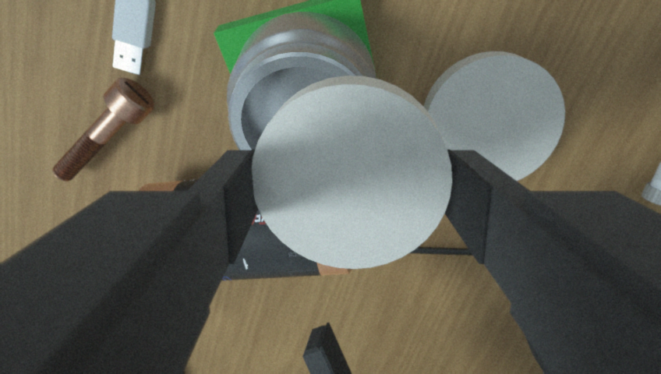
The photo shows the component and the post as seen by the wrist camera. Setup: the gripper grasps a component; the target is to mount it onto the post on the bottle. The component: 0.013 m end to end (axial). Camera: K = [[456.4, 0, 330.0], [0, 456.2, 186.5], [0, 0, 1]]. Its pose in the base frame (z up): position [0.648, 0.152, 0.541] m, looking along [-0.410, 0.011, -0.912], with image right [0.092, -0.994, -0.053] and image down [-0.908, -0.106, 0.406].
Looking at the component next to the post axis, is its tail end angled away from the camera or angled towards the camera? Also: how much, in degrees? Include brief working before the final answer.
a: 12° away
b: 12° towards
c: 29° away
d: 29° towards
If it were straight, the component would be seen about 34° from end-on
It's seen about 22° from end-on
Its tail end leans 34 - 22 = 12° towards the camera, so its leading end points away from the camera
So: b

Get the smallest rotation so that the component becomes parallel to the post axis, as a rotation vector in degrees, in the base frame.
[6, -11, 0]

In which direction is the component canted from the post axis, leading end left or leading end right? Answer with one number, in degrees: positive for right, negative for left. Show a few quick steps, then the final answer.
Leading end at (351, 168)
10 mm back along its center line: (350, 181)
If it were straight, that would be at (352, 187)
The difference has a component of 3.0 px left
At about 3.38 px/mm, that's 3.0 / 3.38 = 0.9 mm
Its tail end leans asin(0.9 / 10) = 5° that way, so its leading end points right
So: 5

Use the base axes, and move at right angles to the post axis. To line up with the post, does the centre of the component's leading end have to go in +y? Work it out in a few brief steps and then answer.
Move right ≈ -17.3 mm, along [0.07, -1.00, -0.06]
Move away from the camera ≈ 0.5 mm, along [-0.98, -0.05, -0.20]
y: -17.3 × -1.0 + 0.5 × -0.05 = 17.3 mm
So: yes

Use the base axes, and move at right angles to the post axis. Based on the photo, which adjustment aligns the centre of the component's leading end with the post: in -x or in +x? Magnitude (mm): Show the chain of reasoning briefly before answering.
Move right ≈ -17.3 mm, along [0.07, -1.00, -0.06]
Move away from the camera ≈ 0.5 mm, along [-0.98, -0.05, -0.20]
x: -17.3 × 0.07 + 0.5 × -0.98 = -1.7 mm
So: -x, 1.7 mm

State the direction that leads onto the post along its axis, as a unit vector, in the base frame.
[0.20, 0.07, -0.98]
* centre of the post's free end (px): (301, 124)
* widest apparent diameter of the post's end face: 141 px
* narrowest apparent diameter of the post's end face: 125 px
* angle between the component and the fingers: 8°
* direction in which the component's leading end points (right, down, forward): [0.08, -0.41, 0.91]
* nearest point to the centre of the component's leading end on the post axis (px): (296, 168)
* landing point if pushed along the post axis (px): (348, 124)
